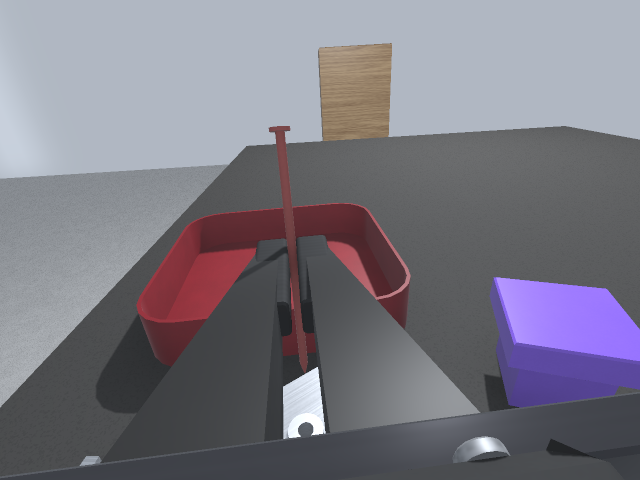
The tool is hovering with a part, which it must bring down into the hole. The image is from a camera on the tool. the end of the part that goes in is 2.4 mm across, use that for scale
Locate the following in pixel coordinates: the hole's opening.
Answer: [305, 429]
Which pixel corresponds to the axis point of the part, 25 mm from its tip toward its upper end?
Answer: [297, 298]
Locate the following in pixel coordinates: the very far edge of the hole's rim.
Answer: [305, 422]
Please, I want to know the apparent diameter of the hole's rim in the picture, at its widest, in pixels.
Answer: 16 px
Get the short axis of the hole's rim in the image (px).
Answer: 15 px
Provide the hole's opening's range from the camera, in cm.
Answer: 12.9 cm
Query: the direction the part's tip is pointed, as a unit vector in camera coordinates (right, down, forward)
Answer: [0.08, 0.96, 0.26]
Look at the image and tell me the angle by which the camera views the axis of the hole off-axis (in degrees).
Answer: 33 degrees
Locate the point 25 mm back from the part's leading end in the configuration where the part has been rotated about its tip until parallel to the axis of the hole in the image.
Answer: [297, 307]
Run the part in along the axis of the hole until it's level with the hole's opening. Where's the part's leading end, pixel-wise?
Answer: [310, 427]
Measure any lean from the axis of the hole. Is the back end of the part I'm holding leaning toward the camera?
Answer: No.
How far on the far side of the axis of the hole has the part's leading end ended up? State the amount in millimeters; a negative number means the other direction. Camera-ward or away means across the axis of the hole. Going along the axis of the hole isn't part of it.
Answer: +0.4
